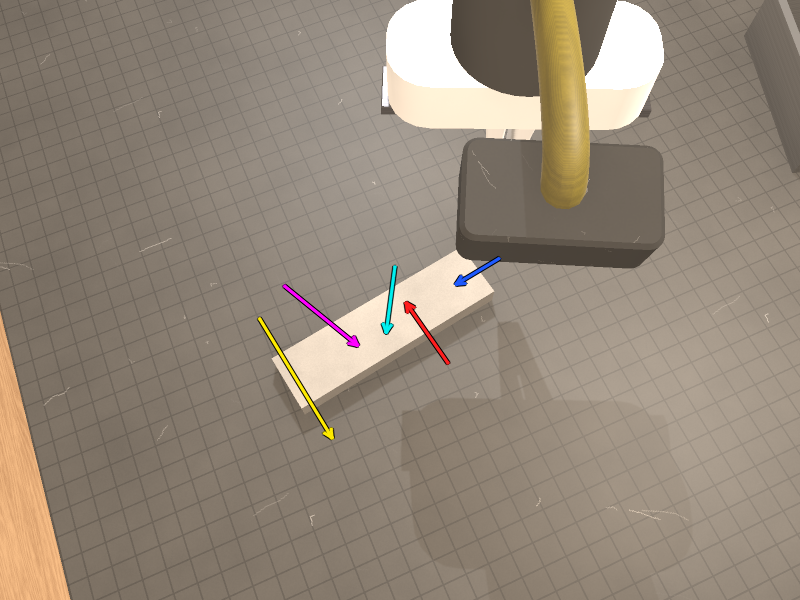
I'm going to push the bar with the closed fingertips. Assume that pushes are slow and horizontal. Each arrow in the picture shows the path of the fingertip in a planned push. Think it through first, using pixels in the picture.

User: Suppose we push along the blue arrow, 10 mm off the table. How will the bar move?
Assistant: Center of mass: [385, 328]
Path: [498, 258] to [456, 284]
The line of the push goes through the center of mass.
That leaves almost no lever to turn it.
Answer: It slides along with almost no turn.
